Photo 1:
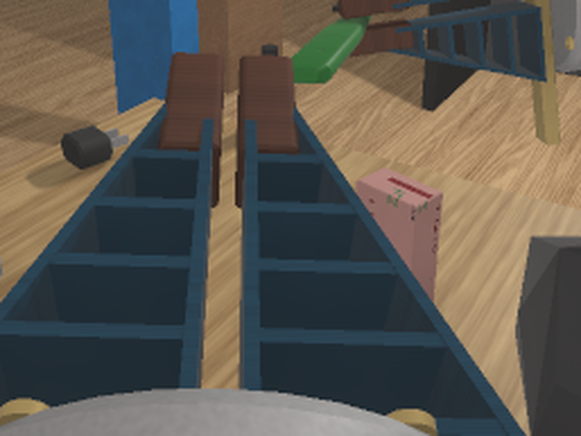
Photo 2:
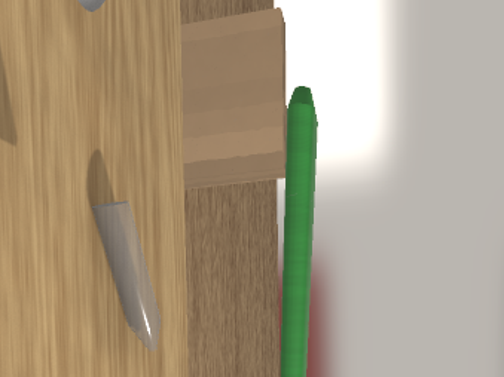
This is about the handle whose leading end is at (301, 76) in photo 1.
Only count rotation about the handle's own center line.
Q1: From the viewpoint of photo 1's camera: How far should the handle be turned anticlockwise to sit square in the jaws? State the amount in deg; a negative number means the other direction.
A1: 7

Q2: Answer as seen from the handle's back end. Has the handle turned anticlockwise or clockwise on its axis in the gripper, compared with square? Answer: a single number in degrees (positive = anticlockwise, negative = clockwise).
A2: 7

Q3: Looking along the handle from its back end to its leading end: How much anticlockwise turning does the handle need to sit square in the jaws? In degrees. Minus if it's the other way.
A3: -7

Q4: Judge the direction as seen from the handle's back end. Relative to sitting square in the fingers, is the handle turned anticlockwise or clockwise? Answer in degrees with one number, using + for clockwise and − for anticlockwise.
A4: -7
